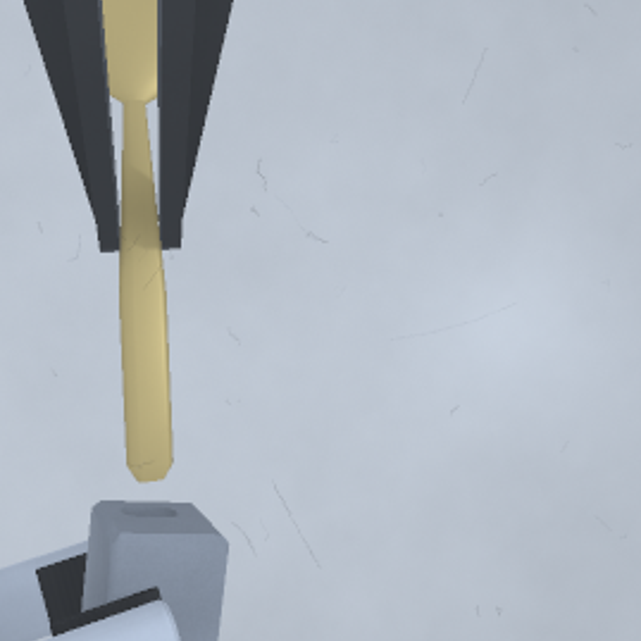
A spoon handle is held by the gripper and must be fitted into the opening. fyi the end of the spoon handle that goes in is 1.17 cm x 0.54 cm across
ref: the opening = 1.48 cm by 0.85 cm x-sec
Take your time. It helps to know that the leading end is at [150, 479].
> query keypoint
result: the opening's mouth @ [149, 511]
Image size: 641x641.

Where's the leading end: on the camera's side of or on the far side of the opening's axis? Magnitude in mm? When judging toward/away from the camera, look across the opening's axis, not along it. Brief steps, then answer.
Leading end at [150, 479], opening at [149, 511]
Gap along the axis ≈ 10.1 mm
Pushed straight in, it lands at [146, 520]
Its miss has a component of 9.1 px towards the camera
Scale that way ≈ 1.25 px/mm
Offset = 9.1 / 1.25 = 7.3 mm
Answer: Camera's side, 7.3 mm
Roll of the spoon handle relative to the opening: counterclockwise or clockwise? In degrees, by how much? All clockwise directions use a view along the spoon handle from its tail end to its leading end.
Counterclockwise, 6°
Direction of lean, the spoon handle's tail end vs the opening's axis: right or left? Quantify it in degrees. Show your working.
Leading end at [150, 479]
50 mm back along its center line: [141, 271]
If it were straight, that would be at [172, 272]
The difference has a component of 30.7 px left
At about 4.23 px/mm, that's 30.7 / 4.23 = 7.3 mm
Its tail end leans asin(7.3 / 50) = 8° that way, so its leading end points right
Answer: Left, 8°
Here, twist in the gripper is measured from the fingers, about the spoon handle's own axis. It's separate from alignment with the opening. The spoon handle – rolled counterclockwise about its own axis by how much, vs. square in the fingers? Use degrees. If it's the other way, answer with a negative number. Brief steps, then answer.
Across its leading end, its midline runs from [137, 481] to [164, 477]
Square in the fingers, that would run from [136, 480] to [165, 479]
So it's rolled about 20° counterclockwise
Answer: 20
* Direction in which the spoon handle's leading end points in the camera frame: [0.04, 1.00, 0.08]
